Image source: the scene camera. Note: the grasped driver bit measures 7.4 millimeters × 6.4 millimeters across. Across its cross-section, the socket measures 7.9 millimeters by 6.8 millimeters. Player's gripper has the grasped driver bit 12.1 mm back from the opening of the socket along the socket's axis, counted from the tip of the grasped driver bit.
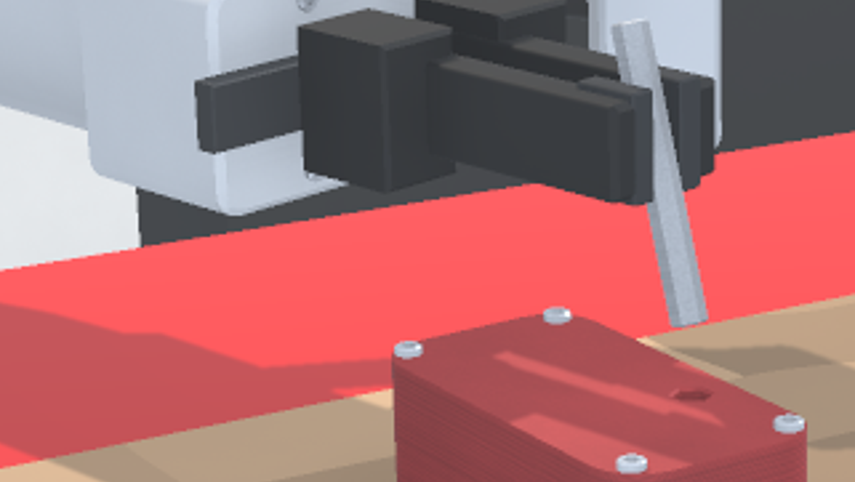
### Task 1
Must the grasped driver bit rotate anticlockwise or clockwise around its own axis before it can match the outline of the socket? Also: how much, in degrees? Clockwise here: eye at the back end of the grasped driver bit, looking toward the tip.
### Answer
Unclear from this view: probably between 12 degrees clockwise and 20 degrees anticlockwise. I'd look again from closer, or from another side.
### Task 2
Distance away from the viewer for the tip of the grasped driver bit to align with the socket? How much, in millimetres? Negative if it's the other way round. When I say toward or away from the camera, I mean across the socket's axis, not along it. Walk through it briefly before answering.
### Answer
Tip at (690, 324), socket at (691, 393)
Gap along the axis ≈ 12.1 mm
Pushed straight in, it lands at (690, 383)
Its miss has a component of 10.4 px away from the viewer
Scale that way ≈ 1.74 px/mm
Offset = 10.4 / 1.74 = 6.0 mm
So: -6.0
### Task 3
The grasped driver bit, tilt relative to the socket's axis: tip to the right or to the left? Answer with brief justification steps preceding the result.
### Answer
Tip at (690, 324)
50 mm back along its center line: (638, 69)
If it were straight, that would be at (687, 72)
The difference has a component of 48.9 px to the left
At about 5.28 px/mm, that's 48.9 / 5.28 = 9.3 mm
Its back end leans asin(9.3 / 50) = 11° that way, so its tip points to the right
So: right
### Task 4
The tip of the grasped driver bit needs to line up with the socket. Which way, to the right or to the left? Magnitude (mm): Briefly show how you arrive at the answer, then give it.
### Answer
Tip at (690, 324), socket at (691, 393)
Gap along the axis ≈ 12.1 mm
Pushed straight in, it lands at (690, 383)
Its miss has a component of 0.8 px to the left
Scale that way ≈ 5.18 px/mm
Offset = 0.8 / 5.18 = 0.2 mm
So: 0.2 mm right
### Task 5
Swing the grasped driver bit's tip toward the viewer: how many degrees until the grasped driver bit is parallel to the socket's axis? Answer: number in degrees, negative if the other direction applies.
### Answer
-13
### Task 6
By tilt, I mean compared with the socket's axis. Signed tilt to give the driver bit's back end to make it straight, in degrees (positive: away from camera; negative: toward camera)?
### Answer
-13°
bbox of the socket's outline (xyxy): [672, 387, 710, 400]
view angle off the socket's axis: 70 degrees
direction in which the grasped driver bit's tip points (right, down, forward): [0.21, 0.97, 0.13]
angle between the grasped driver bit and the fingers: 73 degrees
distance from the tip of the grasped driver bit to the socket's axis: 6.0 mm
